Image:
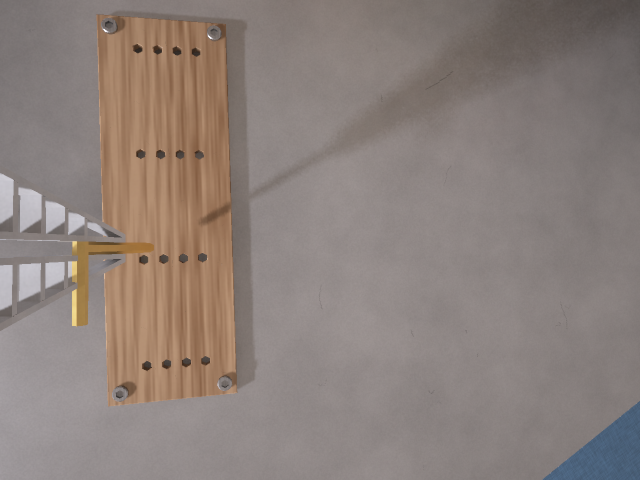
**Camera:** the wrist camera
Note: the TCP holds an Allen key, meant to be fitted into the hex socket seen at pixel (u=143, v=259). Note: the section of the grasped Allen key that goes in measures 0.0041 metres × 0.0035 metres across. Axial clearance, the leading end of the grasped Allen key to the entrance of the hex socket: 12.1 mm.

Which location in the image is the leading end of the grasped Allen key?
(150, 247)

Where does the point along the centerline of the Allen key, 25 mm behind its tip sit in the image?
(128, 247)

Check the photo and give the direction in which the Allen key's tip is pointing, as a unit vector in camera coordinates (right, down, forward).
[-0.07, 0.01, 1.00]

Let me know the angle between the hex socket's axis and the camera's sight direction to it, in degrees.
9.4

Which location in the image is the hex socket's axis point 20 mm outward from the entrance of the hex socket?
(135, 261)

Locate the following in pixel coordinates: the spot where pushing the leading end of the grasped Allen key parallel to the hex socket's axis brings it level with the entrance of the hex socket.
(154, 247)

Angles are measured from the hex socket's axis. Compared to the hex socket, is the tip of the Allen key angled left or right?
Right.

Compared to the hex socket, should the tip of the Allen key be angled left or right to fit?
Left.

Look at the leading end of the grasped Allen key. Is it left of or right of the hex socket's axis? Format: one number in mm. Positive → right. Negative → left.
4.4

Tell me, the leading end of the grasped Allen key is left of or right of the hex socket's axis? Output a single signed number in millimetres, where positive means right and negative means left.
4.4

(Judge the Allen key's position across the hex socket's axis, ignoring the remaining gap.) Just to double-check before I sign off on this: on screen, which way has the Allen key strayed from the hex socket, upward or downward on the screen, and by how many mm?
Upward, 5.4 mm
